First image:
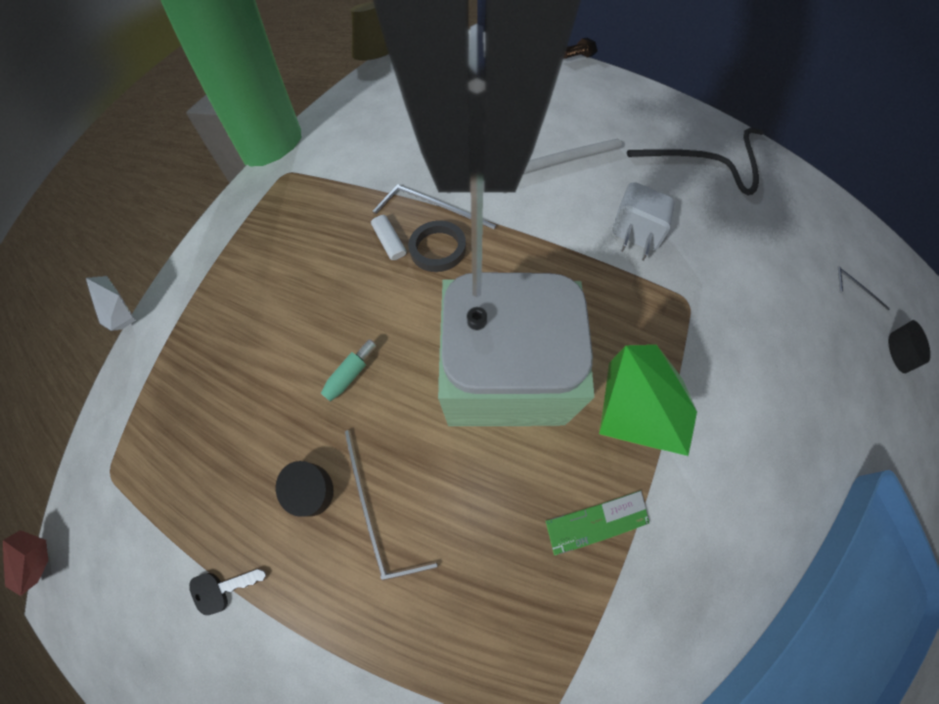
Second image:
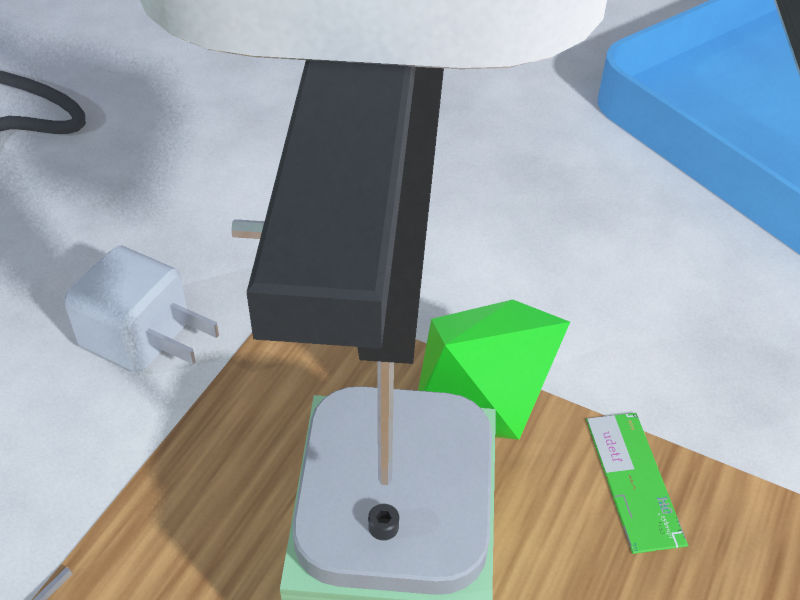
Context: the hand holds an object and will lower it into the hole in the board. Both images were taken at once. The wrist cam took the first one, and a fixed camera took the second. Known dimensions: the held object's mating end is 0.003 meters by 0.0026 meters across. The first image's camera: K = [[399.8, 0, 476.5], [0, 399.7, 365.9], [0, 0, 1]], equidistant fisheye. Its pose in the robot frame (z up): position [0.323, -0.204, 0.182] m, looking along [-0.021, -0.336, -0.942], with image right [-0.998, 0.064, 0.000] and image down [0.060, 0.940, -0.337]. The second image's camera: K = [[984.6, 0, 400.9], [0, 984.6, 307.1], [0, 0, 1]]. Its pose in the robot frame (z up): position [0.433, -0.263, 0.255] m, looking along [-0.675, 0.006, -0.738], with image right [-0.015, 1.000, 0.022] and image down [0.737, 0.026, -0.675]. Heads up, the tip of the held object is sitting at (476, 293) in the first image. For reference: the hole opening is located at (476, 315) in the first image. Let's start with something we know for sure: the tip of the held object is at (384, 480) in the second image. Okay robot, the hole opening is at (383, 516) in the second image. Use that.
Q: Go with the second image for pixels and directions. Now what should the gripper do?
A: It's lined up and straight, so guide it straight in.
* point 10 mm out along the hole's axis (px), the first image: (476, 300)
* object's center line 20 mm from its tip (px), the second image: (385, 424)
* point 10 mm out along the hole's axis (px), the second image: (384, 492)
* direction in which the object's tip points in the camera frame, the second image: [-0.02, 0.68, 0.74]
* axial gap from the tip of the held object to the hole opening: 1.47 cm
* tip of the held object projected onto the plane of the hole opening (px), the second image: (384, 516)
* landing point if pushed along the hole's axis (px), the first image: (476, 315)
